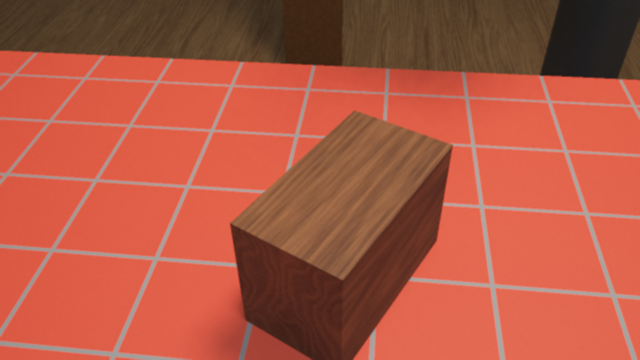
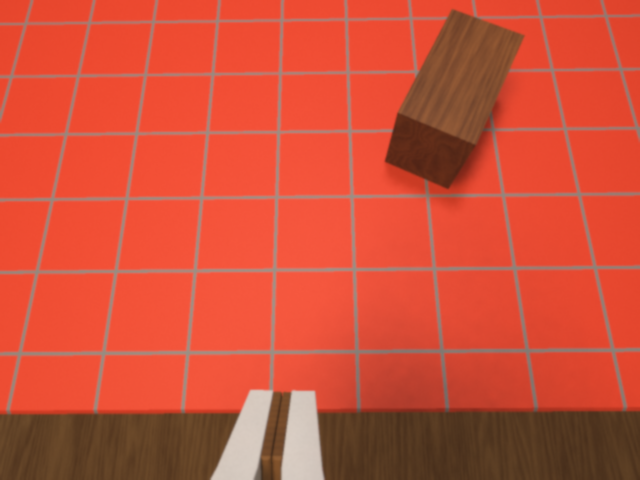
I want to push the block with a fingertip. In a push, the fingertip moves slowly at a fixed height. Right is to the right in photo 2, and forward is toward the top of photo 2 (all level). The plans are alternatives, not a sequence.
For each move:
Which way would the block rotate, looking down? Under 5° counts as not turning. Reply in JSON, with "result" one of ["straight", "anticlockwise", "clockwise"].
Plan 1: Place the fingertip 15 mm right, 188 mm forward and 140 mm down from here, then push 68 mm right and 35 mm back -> {"result": "anticlockwise"}
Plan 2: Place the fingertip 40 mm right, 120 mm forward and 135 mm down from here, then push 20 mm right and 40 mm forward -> {"result": "clockwise"}
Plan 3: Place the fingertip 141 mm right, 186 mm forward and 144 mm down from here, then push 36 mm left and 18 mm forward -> {"result": "anticlockwise"}
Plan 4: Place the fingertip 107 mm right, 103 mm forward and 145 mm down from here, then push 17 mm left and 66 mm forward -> {"result": "clockwise"}
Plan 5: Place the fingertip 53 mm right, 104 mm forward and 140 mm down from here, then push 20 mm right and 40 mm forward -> {"result": "straight"}
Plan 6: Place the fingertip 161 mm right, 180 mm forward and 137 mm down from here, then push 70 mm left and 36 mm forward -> {"result": "anticlockwise"}
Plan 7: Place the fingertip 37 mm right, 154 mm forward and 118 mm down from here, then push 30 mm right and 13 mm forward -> {"result": "anticlockwise"}
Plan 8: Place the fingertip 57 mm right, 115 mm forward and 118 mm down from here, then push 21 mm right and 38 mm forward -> {"result": "straight"}
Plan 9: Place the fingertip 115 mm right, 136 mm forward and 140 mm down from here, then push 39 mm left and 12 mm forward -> {"result": "clockwise"}
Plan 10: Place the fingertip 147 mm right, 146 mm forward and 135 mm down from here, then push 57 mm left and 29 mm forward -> {"result": "straight"}
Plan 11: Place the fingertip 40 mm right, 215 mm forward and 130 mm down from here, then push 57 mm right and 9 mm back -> {"result": "clockwise"}
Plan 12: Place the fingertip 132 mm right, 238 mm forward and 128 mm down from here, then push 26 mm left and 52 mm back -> {"result": "clockwise"}
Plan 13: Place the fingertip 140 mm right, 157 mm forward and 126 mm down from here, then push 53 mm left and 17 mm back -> {"result": "clockwise"}
